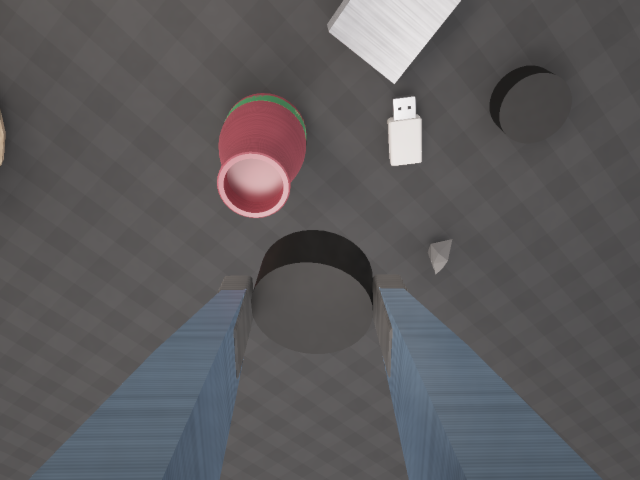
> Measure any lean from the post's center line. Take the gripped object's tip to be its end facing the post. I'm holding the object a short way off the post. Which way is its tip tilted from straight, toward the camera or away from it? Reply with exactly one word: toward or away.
toward

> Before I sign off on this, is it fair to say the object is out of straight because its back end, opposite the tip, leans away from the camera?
Yes

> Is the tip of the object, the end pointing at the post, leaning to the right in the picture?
Yes

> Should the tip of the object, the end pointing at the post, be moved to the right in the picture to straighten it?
No

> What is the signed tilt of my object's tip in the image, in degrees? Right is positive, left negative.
5.5°

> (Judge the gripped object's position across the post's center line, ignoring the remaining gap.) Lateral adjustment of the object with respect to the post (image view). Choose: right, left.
Left
